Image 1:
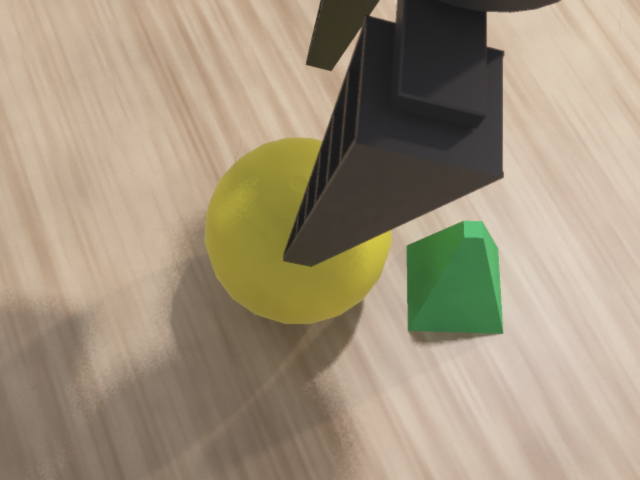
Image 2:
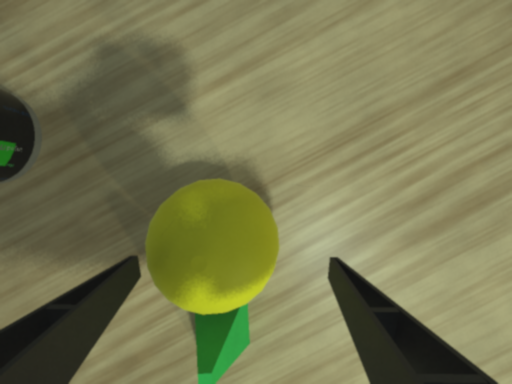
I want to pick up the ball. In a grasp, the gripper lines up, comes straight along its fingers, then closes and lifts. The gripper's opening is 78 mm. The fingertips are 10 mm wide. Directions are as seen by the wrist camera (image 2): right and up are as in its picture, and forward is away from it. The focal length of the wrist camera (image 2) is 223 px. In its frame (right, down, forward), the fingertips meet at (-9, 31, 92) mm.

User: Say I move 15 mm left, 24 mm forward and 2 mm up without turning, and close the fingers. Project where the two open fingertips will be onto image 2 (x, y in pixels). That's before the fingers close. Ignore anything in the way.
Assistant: (135, 246) and (284, 247)

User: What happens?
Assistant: It's held firmly, and lifts cleanly.

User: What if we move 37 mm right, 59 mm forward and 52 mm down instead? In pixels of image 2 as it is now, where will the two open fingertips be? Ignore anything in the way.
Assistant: (238, 314) and (354, 315)

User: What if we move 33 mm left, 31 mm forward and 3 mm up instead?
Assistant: (108, 241) and (249, 242)

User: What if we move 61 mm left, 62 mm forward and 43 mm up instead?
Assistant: (98, 173) and (210, 174)

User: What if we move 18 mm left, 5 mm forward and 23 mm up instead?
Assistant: (102, 209) and (282, 210)
